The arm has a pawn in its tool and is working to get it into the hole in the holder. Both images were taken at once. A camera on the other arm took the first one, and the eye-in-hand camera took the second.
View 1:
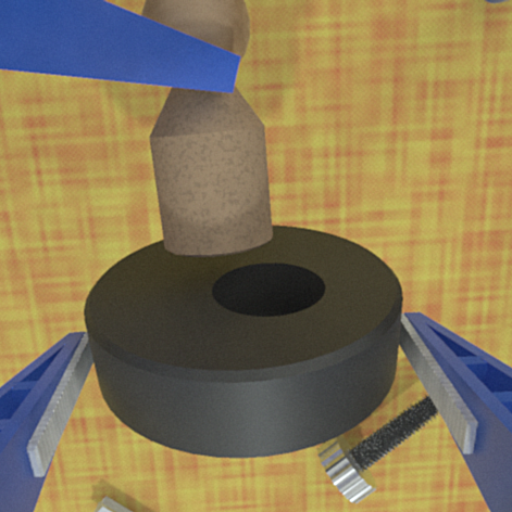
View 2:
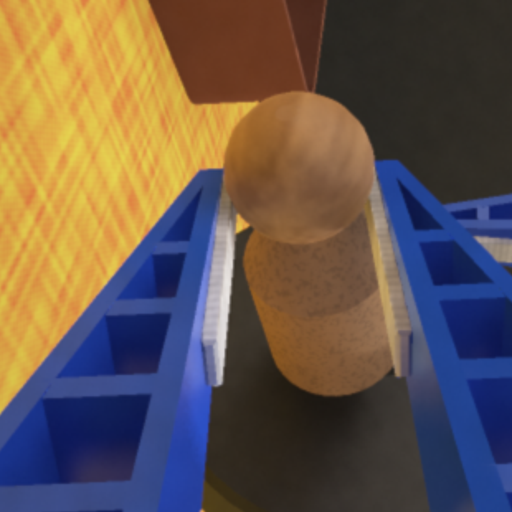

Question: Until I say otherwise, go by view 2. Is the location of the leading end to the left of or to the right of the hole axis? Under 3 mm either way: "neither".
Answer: left

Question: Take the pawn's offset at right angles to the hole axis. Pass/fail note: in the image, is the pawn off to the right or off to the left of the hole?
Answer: Off to the left

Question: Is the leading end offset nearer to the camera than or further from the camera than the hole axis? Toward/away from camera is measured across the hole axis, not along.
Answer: nearer

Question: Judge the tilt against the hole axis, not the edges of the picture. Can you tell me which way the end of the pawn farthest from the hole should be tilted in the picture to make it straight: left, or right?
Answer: Right

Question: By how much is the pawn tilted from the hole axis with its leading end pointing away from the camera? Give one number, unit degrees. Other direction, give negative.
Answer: 2

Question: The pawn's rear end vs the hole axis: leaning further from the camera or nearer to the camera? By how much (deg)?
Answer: nearer, 2°

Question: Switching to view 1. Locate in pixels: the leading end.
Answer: [218, 242]

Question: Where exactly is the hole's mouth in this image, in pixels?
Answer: [268, 287]

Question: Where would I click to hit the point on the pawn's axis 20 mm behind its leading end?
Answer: [208, 143]

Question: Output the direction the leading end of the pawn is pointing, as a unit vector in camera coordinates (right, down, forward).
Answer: [0.10, 0.95, 0.30]

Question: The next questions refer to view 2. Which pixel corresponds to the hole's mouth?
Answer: [372, 318]

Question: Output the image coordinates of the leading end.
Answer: [336, 333]

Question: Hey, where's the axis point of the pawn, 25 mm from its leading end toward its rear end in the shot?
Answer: [315, 240]

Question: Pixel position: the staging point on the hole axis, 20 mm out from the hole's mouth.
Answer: [379, 248]

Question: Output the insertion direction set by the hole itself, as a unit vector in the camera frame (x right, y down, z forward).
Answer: [0.00, 0.75, 0.66]

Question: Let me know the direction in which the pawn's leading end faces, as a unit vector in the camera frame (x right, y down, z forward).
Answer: [0.16, 0.74, 0.66]

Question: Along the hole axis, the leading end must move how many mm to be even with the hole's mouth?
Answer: 8 mm

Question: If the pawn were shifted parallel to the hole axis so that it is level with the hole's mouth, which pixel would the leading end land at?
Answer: [335, 360]

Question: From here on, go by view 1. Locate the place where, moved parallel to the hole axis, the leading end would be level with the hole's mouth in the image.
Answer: [221, 277]

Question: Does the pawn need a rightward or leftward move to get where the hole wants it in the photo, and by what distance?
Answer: Rightward, 10 mm

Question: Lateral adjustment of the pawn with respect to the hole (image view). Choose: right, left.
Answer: Right

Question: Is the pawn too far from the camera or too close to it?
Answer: Too far from the camera, by 6 mm.

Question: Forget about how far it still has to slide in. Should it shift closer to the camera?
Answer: Yes
